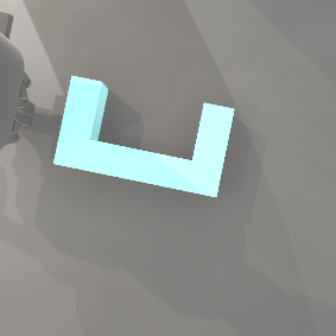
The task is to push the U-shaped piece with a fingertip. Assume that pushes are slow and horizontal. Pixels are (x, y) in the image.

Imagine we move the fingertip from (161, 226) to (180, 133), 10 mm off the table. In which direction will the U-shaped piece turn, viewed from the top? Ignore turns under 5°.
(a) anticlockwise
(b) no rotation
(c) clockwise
a
